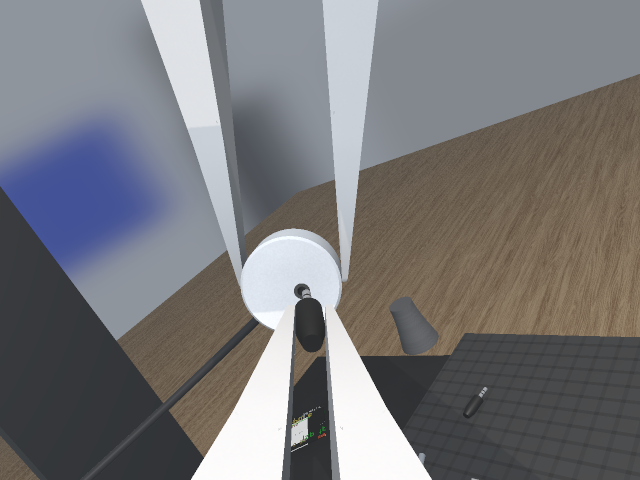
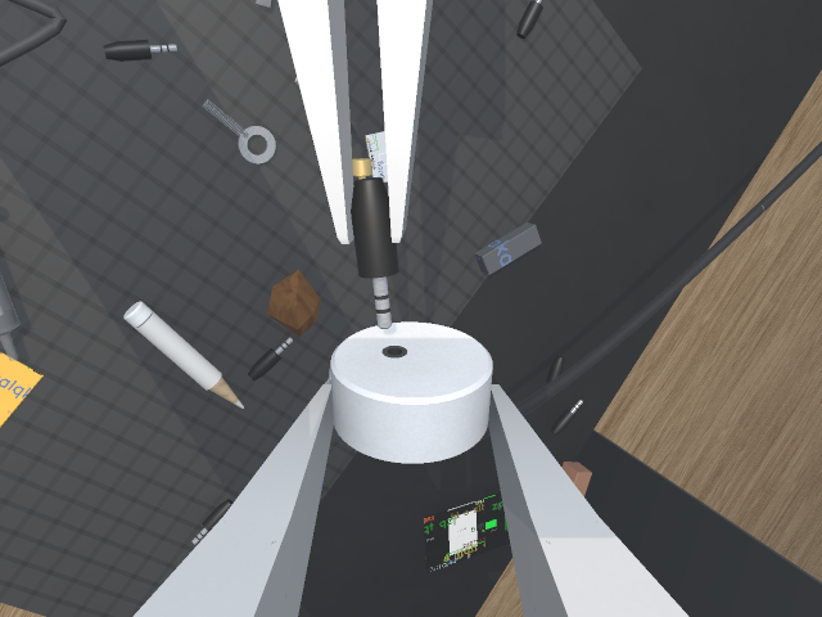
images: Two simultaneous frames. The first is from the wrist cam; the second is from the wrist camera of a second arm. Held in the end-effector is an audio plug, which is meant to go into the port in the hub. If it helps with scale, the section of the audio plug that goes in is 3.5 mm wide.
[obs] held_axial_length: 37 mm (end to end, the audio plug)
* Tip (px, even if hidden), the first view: (306, 293)
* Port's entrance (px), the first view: (301, 291)
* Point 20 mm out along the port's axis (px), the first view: (297, 307)
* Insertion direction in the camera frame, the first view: [0.05, -0.20, 0.98]
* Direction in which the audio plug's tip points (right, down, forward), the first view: [-0.08, -0.33, 0.94]
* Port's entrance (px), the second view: (394, 351)
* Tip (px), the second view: (385, 327)
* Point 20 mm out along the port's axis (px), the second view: (395, 279)
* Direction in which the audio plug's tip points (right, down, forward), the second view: [0.10, 0.96, 0.28]
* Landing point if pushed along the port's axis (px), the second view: (385, 354)
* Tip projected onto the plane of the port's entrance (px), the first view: (307, 287)
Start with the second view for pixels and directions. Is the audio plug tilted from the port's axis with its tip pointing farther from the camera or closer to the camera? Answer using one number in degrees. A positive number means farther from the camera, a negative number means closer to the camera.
-9
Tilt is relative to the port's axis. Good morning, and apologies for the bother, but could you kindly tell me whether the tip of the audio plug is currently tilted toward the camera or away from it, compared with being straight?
Toward
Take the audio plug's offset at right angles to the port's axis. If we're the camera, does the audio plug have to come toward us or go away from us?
away from us
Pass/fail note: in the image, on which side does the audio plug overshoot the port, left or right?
Left
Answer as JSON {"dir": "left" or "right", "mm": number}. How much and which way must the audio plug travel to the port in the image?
{"dir": "right", "mm": 2.4}
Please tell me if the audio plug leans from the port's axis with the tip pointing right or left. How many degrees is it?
Right, 6°
